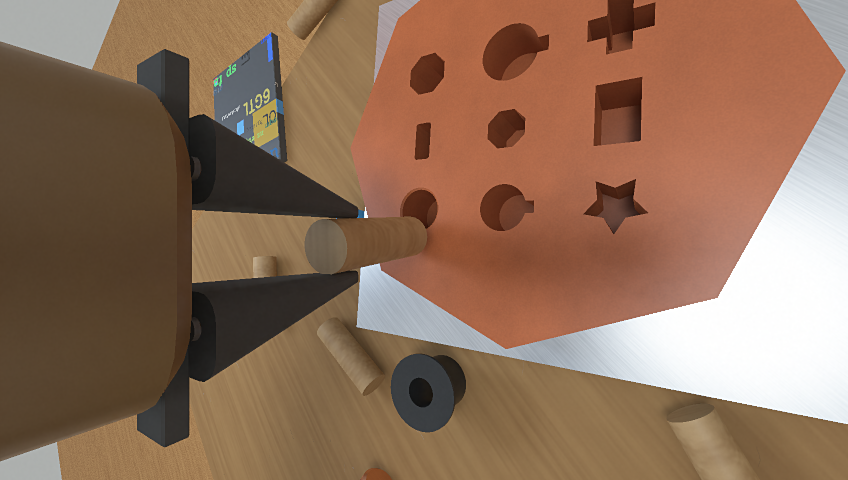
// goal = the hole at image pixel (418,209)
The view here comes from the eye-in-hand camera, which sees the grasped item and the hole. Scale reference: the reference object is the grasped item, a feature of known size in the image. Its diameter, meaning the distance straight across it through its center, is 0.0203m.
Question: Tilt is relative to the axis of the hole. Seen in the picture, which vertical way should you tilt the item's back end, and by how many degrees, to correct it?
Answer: Up, 8°
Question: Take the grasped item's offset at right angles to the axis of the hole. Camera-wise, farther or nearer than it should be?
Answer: Nearer
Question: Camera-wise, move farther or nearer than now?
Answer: Farther
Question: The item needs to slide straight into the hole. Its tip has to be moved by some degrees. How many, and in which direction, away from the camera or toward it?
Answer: 6 degrees, toward the camera.
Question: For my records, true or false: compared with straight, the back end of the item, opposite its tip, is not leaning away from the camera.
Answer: True
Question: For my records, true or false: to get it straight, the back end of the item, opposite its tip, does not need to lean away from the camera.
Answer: False
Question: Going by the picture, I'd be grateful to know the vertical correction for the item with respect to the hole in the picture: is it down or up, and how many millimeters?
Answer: Up, 14 mm
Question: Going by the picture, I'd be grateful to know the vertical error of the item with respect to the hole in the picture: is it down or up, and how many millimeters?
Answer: Down, 14 mm
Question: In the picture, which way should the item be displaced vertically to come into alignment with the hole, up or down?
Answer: Up
